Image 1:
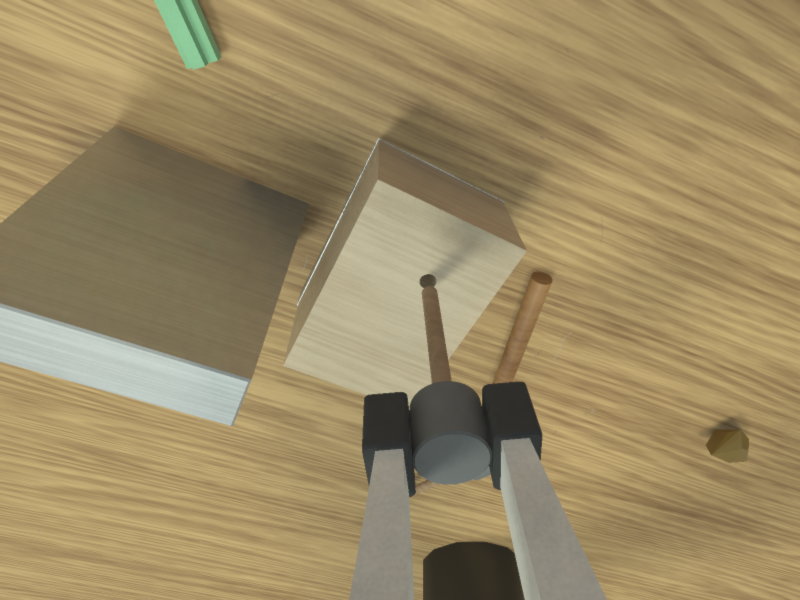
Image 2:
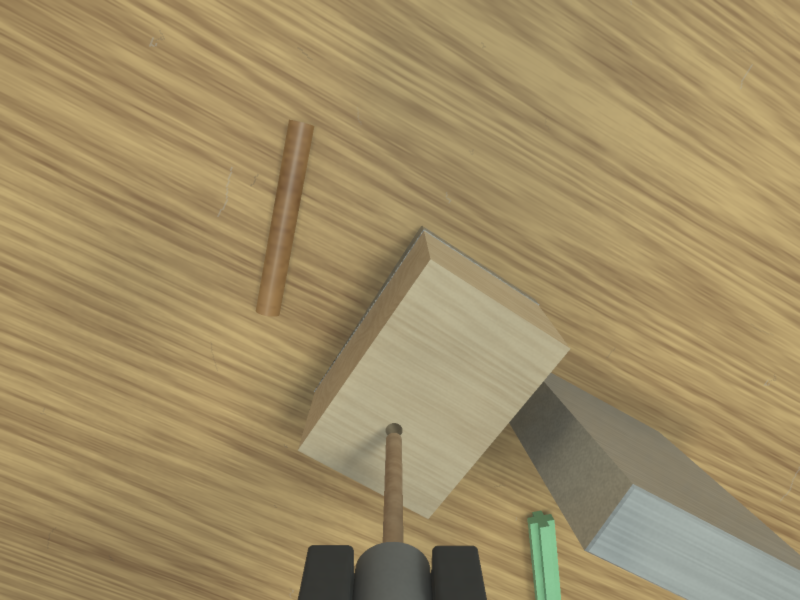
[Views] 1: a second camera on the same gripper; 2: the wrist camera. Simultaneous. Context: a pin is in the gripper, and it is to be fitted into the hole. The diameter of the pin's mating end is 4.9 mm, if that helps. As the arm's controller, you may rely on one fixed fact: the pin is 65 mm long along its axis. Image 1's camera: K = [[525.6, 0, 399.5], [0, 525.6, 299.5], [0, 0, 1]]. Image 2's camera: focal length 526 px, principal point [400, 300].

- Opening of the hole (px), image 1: [428, 281]
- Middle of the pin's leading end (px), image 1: [429, 292]
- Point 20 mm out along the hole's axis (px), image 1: [432, 317]
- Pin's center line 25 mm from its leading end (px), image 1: [436, 342]
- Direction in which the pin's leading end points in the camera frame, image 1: [-0.03, -0.55, 0.83]
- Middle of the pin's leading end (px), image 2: [393, 439]
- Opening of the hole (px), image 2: [394, 430]
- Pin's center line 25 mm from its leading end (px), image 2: [393, 495]
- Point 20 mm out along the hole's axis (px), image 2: [393, 470]
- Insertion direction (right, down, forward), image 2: [-0.01, -0.34, 0.94]
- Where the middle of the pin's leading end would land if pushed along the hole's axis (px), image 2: [393, 428]
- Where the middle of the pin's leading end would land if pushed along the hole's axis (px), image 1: [428, 283]
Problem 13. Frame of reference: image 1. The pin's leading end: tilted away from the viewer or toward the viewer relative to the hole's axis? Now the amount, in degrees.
0°
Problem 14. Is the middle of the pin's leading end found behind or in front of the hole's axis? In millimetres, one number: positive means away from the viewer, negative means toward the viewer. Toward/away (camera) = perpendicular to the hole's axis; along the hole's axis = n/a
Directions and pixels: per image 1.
1
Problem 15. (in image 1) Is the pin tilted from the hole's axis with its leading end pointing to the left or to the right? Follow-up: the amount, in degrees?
0°
